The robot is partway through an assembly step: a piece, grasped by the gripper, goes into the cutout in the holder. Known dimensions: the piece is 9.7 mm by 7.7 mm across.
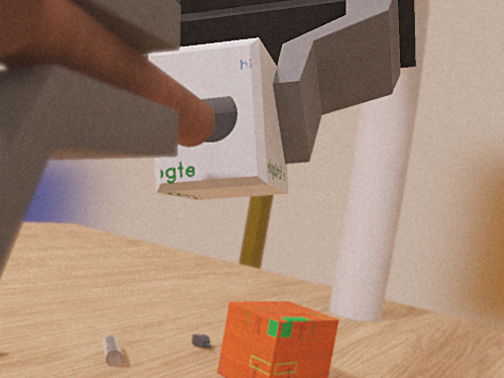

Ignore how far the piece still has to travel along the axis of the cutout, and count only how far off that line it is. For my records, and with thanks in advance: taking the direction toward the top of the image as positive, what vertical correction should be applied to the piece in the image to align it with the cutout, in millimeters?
+2.9 mm
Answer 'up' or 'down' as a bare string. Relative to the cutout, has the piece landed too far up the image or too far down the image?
down
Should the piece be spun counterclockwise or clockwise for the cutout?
Counterclockwise
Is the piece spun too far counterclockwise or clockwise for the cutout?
Clockwise
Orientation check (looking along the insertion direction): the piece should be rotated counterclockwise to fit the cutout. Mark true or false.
True
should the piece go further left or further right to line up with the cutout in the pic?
further right
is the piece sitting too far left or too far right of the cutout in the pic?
too far left
